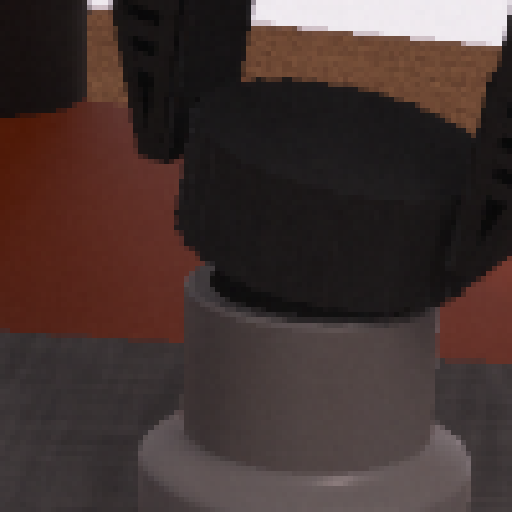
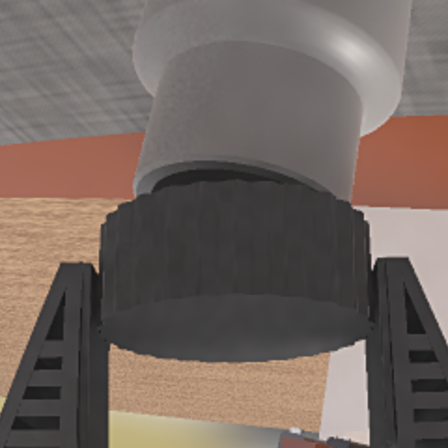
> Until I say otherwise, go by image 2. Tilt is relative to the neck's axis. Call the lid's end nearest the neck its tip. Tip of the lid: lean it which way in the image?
Right
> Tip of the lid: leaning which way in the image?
Left
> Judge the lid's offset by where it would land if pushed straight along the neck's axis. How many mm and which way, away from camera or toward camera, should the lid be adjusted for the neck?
2.2 mm away from the camera.
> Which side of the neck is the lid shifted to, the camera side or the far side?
The camera side, 2.2 mm.
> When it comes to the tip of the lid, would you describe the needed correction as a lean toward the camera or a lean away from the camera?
Away
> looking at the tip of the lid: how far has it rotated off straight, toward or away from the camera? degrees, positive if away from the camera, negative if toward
-2°
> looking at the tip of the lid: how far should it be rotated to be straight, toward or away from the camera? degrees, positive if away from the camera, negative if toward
+2°
